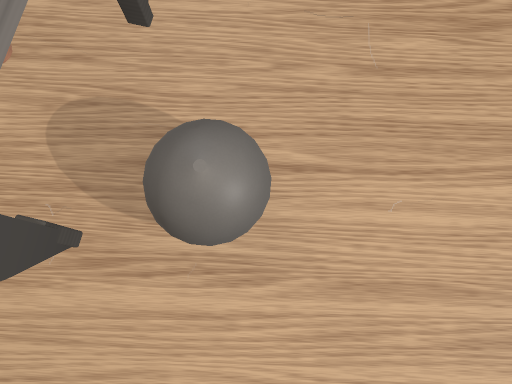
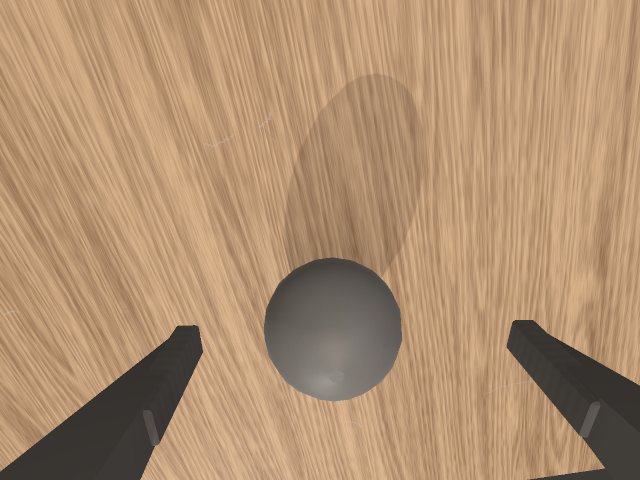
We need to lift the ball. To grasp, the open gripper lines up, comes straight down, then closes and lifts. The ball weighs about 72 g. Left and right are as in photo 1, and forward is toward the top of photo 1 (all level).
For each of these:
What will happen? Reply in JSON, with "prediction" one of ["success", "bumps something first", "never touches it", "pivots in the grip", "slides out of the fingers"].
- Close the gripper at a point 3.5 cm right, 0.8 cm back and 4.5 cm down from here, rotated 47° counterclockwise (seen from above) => {"prediction": "success"}
